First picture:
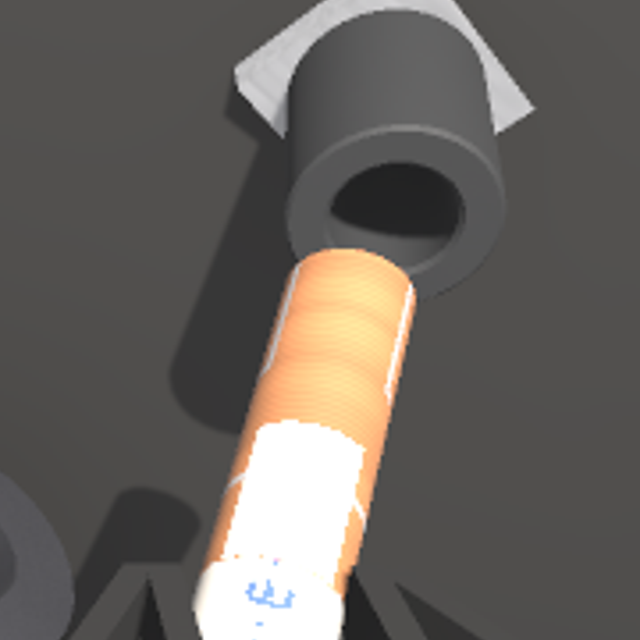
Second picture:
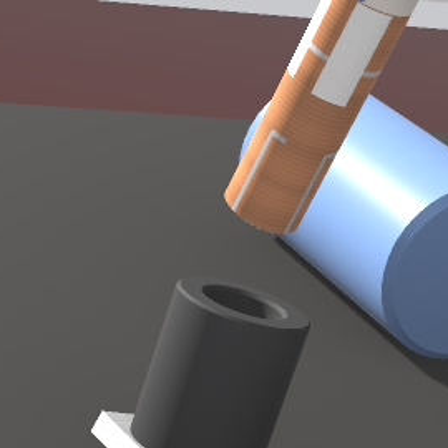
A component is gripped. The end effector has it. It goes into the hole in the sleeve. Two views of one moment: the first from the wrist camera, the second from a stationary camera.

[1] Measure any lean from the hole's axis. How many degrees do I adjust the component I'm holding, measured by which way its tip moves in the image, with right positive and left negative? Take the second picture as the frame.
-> 8°
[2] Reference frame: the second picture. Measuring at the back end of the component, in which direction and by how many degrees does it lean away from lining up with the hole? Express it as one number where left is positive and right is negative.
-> -8°
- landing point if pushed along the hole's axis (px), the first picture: (347, 207)
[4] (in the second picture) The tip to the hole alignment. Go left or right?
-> right
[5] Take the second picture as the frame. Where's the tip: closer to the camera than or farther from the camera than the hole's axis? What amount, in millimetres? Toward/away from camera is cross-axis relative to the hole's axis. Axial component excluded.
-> 3.9 mm closer
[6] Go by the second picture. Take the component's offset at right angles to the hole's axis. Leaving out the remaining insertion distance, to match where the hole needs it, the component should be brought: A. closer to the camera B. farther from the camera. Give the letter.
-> B
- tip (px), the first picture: (350, 293)
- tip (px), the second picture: (260, 212)
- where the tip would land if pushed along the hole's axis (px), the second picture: (229, 304)
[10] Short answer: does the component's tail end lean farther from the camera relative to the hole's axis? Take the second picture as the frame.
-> no
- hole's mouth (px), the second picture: (244, 302)
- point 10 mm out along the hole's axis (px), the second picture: (268, 231)
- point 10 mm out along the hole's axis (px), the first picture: (398, 288)
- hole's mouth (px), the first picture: (393, 221)
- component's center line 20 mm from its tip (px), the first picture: (302, 478)
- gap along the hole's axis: 12.8 mm
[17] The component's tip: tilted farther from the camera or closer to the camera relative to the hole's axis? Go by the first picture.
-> closer
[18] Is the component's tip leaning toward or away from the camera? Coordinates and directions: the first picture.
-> It's leaning toward the camera.
